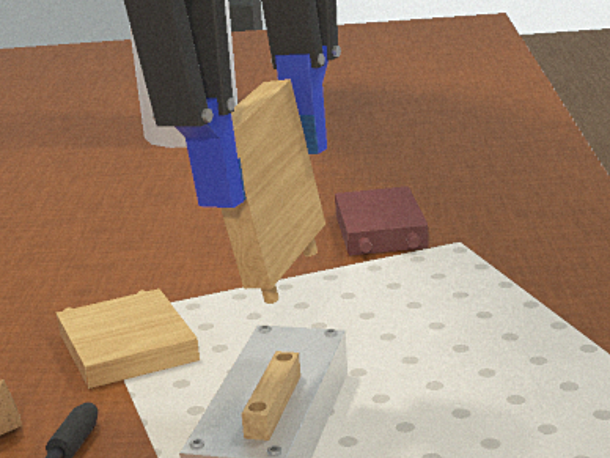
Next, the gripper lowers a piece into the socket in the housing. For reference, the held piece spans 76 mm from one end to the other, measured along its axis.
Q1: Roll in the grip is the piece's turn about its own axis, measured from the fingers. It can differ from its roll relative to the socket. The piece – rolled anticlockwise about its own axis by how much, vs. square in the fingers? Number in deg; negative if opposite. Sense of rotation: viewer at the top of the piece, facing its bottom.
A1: 3
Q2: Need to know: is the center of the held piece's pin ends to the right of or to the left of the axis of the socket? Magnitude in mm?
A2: Right, 12.1 mm
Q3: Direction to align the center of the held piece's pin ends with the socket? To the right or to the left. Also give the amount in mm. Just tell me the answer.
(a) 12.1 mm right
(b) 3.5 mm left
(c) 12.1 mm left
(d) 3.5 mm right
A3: c
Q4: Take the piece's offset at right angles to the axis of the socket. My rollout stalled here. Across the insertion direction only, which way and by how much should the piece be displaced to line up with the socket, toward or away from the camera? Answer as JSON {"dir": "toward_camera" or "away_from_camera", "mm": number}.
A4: {"dir": "toward_camera", "mm": 31.4}
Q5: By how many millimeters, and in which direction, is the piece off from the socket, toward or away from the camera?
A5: 31.4 mm away from the camera
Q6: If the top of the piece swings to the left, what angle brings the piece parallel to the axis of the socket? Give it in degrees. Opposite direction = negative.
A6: -10
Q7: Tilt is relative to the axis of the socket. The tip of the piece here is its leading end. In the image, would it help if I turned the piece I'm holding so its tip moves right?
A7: No
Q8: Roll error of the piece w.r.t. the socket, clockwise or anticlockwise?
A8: Clockwise
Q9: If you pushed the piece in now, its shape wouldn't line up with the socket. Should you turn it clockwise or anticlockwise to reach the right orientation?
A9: Turn it anticlockwise.
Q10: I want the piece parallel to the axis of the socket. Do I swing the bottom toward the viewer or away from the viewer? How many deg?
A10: Toward, 1°
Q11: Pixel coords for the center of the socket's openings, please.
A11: (271, 381)
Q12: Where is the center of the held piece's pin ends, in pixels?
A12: (292, 276)
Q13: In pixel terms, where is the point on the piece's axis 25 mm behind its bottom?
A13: (277, 223)
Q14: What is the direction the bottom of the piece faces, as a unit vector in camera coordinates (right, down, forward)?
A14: [0.25, 0.86, 0.45]
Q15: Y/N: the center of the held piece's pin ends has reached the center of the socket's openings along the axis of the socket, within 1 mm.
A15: No
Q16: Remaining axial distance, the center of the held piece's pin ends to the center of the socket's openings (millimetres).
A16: 31.4 mm
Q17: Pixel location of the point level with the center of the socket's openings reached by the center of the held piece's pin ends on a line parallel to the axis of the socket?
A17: (297, 342)
